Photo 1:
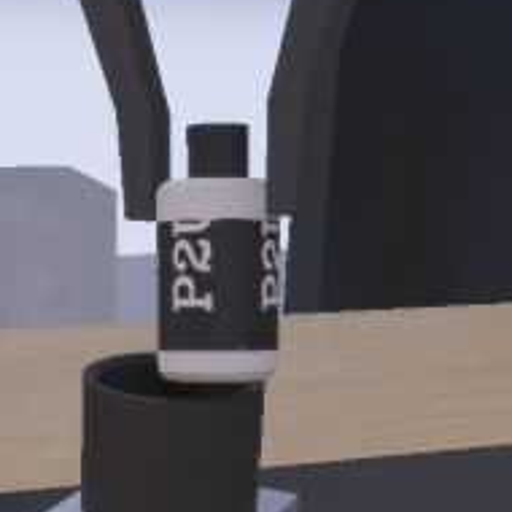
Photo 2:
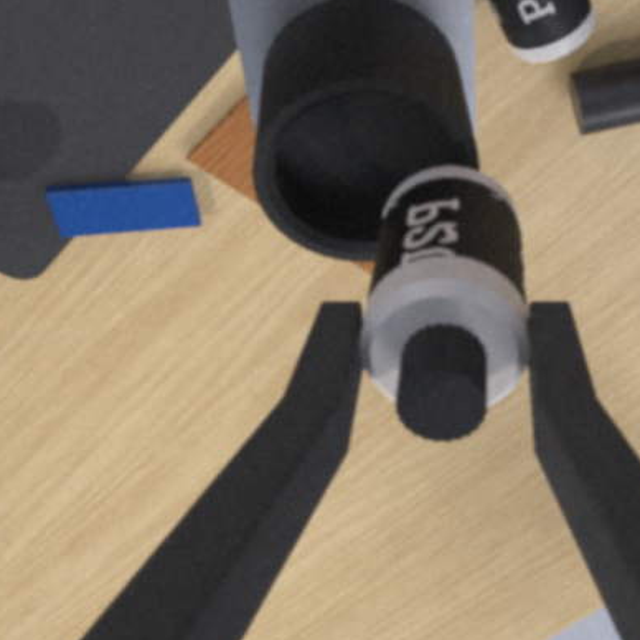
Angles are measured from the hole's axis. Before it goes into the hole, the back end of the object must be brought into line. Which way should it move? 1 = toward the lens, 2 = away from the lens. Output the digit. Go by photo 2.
2
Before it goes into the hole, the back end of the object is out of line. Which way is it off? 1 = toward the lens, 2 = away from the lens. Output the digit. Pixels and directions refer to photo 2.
1
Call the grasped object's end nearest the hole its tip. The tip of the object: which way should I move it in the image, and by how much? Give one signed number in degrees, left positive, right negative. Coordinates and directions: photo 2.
7°
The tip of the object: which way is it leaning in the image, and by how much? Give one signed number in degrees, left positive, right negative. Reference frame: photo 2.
-7°
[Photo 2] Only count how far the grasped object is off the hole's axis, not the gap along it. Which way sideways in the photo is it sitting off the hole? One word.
right
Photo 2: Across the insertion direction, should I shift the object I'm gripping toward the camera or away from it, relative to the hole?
I should shift it toward the camera.
